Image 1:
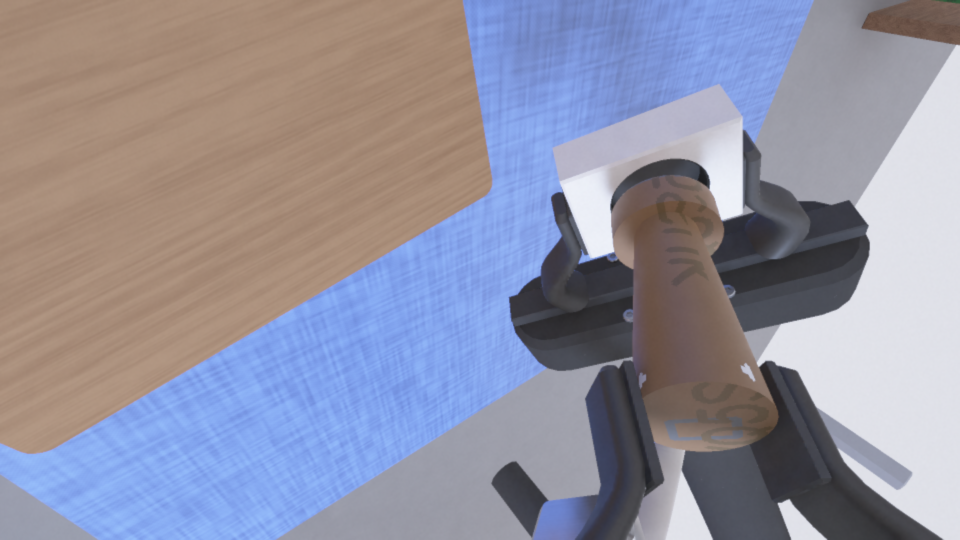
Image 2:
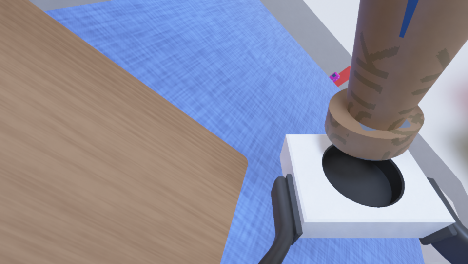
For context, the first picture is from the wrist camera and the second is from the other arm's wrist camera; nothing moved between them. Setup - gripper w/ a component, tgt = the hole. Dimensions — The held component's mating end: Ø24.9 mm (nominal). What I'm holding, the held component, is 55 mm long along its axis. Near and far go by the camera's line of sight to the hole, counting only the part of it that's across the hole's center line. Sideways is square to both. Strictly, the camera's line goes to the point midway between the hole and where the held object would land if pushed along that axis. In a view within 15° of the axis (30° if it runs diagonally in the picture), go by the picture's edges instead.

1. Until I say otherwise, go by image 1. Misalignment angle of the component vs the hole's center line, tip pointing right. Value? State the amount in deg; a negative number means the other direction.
7
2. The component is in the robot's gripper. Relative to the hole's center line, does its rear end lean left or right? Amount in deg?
Left, 7°
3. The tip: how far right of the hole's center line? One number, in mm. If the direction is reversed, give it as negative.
-0.9
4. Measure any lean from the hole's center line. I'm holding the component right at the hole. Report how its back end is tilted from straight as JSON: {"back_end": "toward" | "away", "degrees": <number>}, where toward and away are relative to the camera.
{"back_end": "toward", "degrees": 5}
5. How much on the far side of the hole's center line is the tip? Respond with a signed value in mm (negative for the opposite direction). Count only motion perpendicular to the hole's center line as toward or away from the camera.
-7.2
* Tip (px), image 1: (661, 212)
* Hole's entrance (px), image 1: (658, 198)
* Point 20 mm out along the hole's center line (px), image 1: (680, 250)
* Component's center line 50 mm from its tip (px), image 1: (696, 394)
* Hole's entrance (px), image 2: (361, 170)
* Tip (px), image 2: (363, 132)
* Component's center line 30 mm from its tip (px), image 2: (400, 42)
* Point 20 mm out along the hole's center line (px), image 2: (392, 132)
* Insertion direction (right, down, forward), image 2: [0.00, 0.66, 0.75]
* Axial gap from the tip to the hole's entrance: 11.9 mm
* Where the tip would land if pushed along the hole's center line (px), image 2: (349, 153)
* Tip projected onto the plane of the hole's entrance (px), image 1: (648, 182)
